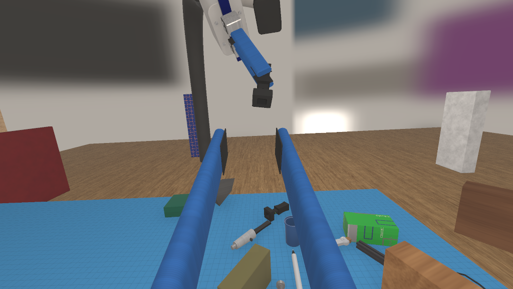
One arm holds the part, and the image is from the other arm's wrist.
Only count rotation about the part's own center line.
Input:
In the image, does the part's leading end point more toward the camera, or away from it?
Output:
toward
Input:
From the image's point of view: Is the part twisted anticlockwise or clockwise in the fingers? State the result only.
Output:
clockwise
